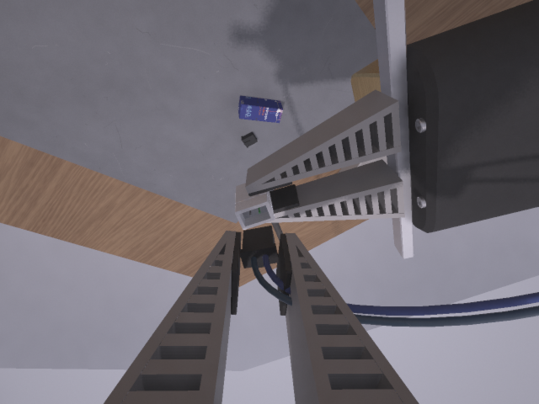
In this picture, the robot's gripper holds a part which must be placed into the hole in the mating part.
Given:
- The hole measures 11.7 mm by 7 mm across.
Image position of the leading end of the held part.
(259, 234)
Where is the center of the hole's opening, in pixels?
(255, 216)
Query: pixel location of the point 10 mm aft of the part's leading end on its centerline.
(259, 249)
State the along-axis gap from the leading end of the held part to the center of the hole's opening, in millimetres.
8 mm
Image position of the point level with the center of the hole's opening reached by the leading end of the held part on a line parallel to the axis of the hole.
(258, 222)
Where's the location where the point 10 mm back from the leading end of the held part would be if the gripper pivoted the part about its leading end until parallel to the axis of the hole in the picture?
(260, 251)
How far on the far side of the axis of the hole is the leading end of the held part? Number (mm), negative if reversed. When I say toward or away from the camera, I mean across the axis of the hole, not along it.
+4
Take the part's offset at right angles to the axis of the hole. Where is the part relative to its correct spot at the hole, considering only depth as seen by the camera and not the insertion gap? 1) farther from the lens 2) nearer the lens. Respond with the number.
1
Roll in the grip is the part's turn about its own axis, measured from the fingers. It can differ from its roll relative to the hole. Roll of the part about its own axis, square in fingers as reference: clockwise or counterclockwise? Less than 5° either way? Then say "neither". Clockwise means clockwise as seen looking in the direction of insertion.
counterclockwise
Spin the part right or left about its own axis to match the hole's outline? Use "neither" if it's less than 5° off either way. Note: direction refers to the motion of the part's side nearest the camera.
left
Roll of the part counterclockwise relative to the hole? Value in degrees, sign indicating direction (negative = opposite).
-8
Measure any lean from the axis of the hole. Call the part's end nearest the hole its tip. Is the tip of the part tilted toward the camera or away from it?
away
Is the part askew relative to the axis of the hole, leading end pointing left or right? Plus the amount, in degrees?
right, 3°
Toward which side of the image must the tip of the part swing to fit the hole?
Left
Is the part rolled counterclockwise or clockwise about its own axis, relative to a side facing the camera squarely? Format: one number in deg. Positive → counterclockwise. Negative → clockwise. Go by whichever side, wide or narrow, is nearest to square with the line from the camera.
+11
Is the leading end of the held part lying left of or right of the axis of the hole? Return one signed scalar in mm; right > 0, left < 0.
+1
